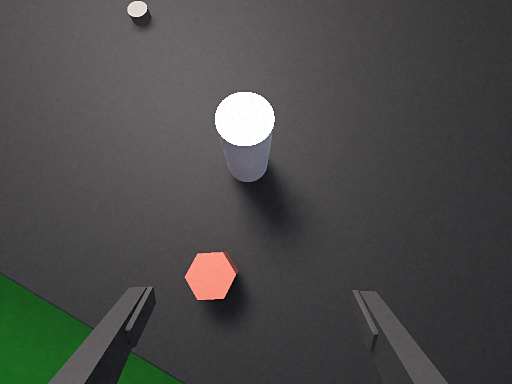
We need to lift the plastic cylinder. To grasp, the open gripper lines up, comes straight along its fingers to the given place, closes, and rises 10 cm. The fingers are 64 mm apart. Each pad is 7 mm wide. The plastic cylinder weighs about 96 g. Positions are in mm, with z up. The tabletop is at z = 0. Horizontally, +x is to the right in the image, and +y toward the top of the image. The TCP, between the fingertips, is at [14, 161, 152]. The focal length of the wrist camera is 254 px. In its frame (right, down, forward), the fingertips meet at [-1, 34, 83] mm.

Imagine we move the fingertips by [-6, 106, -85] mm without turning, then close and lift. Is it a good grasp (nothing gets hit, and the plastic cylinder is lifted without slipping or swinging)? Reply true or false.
true
